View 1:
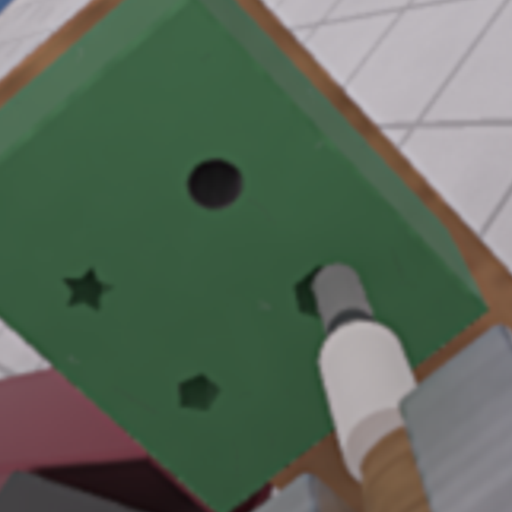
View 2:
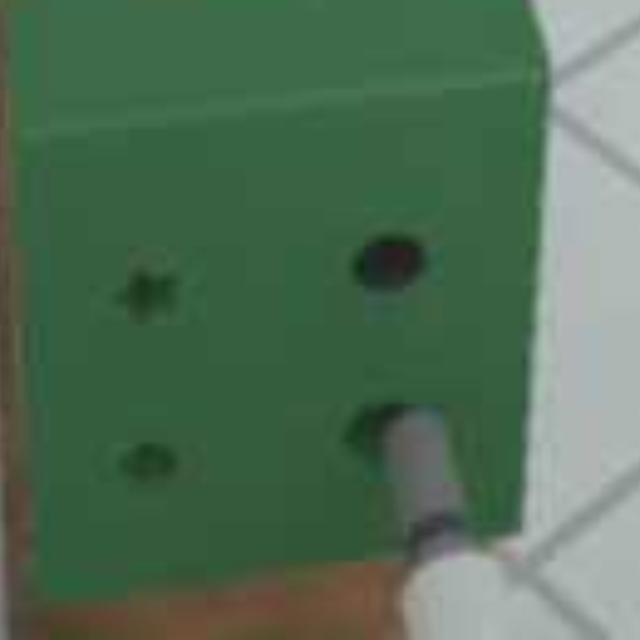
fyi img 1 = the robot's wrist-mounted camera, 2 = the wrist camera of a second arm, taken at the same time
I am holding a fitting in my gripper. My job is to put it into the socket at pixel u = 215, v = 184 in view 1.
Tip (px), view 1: (336, 284)
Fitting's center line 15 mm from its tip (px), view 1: (368, 381)
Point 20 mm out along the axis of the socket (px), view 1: (229, 311)
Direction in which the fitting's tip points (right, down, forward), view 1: [-0.08, -0.26, 0.96]
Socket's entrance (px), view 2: (388, 264)
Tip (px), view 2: (413, 435)
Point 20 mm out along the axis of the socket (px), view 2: (446, 534)
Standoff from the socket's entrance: 1.2 mm
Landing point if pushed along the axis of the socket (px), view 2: (410, 420)
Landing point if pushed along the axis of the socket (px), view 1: (334, 277)
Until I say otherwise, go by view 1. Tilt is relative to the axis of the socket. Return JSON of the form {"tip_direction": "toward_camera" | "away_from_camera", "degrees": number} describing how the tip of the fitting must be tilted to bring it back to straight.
{"tip_direction": "toward_camera", "degrees": 2}
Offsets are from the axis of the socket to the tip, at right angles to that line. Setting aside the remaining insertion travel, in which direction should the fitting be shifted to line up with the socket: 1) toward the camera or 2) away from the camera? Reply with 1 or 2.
1
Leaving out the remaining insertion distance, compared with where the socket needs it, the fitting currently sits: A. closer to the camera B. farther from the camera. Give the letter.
B
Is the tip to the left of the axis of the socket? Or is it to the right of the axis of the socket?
Right
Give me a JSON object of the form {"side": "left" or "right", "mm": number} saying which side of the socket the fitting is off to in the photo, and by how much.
{"side": "right", "mm": 8.3}
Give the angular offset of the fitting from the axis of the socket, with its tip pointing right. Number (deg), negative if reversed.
-1
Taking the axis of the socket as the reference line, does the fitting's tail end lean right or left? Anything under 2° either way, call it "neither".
neither
